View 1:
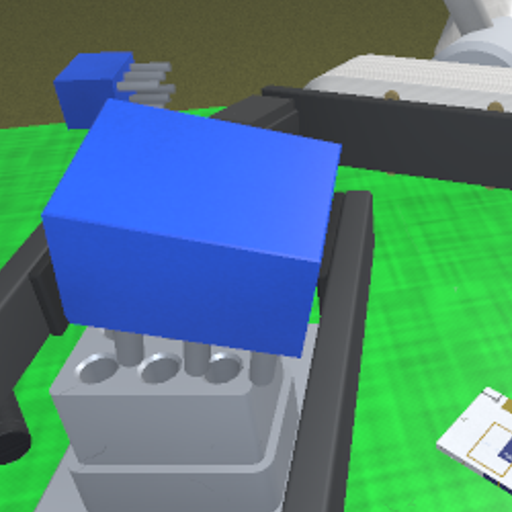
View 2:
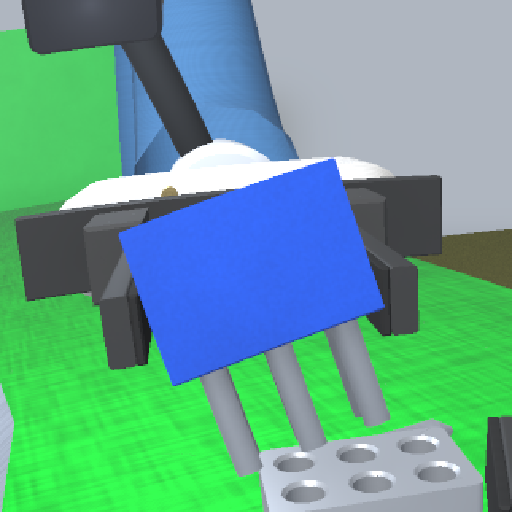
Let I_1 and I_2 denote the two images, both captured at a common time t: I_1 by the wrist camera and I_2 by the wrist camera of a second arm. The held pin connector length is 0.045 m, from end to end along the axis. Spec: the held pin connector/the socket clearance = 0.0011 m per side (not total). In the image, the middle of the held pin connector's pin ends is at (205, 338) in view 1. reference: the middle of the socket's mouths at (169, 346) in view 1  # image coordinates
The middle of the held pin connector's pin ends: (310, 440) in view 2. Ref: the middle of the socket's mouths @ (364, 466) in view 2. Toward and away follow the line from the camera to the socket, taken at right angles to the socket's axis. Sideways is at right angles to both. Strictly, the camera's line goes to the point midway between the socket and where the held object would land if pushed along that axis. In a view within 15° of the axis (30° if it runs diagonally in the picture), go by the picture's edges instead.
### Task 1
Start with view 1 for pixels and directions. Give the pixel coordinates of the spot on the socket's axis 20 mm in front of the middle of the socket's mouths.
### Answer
(147, 267)
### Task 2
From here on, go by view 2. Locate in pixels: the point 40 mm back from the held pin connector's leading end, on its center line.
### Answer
(235, 231)
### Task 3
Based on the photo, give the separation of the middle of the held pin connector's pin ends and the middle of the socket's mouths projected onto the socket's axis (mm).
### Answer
5 mm
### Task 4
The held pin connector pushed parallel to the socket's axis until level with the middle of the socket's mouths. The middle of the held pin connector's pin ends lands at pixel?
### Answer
(313, 465)
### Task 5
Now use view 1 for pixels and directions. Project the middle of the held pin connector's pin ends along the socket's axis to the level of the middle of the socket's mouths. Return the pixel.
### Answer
(209, 358)
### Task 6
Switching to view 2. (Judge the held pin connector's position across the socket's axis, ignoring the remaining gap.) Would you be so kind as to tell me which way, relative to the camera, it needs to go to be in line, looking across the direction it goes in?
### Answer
Toward the camera
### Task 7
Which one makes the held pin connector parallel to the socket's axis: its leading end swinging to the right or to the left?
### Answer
Left
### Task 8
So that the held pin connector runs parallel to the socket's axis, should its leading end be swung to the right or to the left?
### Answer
Left
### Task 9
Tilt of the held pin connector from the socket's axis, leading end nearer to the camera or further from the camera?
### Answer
Nearer
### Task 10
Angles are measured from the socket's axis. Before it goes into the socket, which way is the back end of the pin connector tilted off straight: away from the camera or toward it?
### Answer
The back end is tilted 12° away from the camera.
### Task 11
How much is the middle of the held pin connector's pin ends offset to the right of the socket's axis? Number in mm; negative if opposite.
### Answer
-9
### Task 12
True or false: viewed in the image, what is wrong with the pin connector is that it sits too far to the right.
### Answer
False
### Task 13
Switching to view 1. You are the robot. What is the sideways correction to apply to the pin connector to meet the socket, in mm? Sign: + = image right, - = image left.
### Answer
-7 mm
